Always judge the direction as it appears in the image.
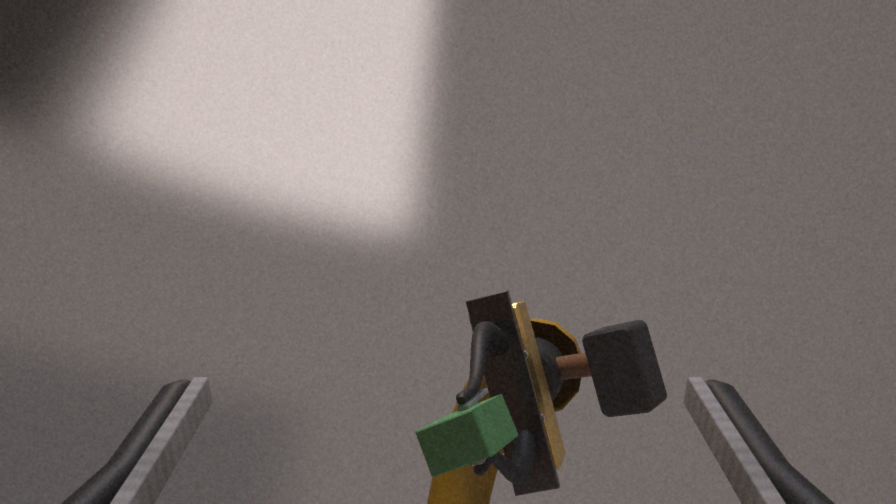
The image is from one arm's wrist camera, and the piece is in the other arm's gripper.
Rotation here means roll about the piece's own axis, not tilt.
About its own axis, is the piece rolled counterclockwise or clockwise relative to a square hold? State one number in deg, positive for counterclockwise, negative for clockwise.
9

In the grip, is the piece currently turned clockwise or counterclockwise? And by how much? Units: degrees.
counterclockwise, 9°

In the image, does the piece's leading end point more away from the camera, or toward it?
toward
